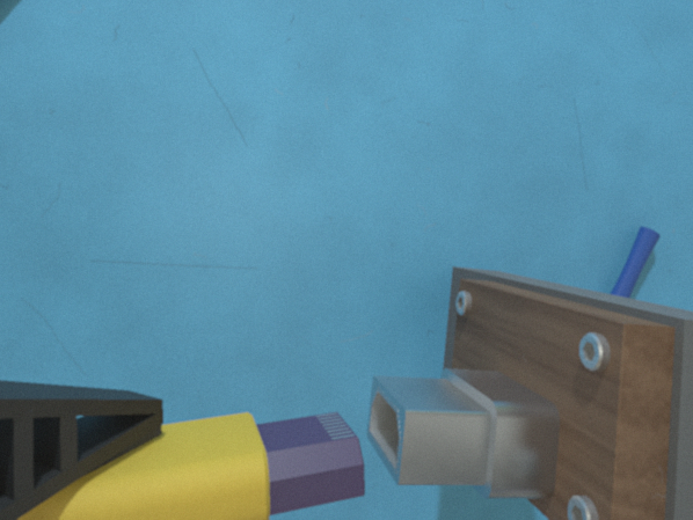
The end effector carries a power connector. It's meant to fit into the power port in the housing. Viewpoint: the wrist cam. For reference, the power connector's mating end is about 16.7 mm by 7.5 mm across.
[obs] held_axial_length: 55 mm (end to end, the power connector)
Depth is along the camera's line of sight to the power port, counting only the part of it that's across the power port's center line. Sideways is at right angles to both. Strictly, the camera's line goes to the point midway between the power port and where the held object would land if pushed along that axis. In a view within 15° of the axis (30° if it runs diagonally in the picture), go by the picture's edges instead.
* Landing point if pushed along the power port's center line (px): (397, 448)
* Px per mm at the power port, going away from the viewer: 1.6
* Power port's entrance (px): (384, 424)
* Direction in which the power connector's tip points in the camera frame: [0.94, -0.01, 0.33]

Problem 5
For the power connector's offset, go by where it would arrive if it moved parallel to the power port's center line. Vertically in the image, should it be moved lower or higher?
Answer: Higher

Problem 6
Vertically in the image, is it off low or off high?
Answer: Low

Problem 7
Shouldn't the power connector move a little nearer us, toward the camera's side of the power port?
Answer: No

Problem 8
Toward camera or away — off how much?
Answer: 7.6 mm toward the camera.
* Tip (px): (348, 447)
